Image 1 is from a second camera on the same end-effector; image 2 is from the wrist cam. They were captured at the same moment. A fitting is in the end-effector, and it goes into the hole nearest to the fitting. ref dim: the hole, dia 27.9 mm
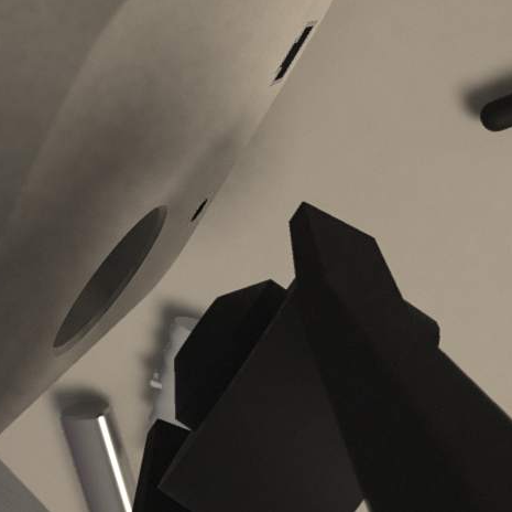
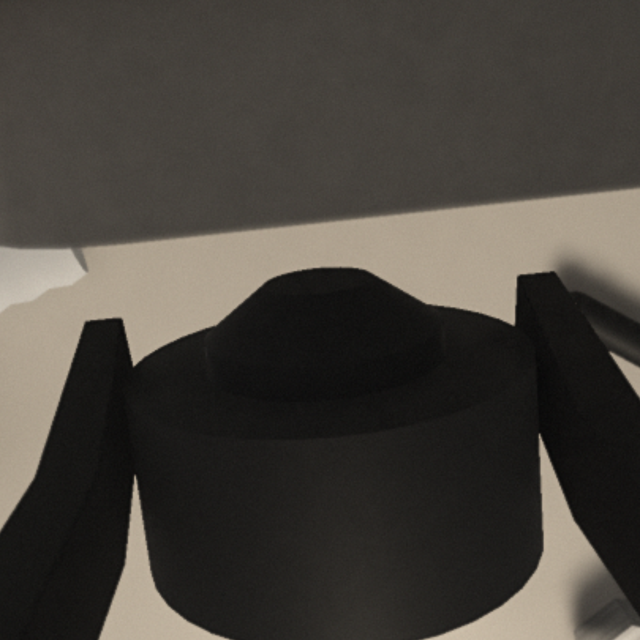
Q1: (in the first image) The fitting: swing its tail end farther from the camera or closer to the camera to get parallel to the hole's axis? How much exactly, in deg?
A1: 0.0 degrees
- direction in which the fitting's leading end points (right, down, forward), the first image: [-0.83, -0.56, 0.01]
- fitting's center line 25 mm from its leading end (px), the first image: (319, 412)
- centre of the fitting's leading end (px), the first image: (196, 327)

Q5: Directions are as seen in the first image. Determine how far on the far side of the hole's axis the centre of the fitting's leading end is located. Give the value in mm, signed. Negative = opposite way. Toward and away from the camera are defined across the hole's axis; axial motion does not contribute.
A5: 1.8
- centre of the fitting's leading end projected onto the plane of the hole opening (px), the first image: (119, 274)
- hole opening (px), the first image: (113, 279)
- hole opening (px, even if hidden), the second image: (304, 144)
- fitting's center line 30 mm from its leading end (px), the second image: (341, 518)
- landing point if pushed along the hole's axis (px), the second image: (303, 142)

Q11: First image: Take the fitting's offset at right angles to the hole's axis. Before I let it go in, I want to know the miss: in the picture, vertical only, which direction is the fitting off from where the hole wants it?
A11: Up

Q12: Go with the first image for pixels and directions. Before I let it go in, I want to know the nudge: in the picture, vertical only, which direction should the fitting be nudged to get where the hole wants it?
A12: Down
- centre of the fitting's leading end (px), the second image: (317, 280)
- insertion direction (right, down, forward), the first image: [-0.83, -0.56, 0.01]
